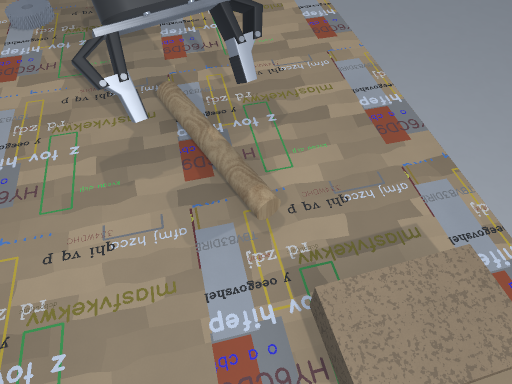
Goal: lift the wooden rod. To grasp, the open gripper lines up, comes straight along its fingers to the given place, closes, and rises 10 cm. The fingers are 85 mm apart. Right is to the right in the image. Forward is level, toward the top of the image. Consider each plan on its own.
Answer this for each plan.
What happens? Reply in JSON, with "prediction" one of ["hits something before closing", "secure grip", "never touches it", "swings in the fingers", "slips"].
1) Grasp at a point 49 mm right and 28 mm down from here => {"prediction": "hits something before closing"}
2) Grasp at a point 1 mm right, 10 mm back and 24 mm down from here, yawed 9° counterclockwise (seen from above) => {"prediction": "secure grip"}
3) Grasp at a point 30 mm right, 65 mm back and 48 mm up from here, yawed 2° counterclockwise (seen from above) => {"prediction": "never touches it"}
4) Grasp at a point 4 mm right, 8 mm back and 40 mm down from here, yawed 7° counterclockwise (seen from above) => {"prediction": "hits something before closing"}
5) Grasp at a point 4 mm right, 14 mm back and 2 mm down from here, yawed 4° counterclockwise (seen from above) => {"prediction": "never touches it"}
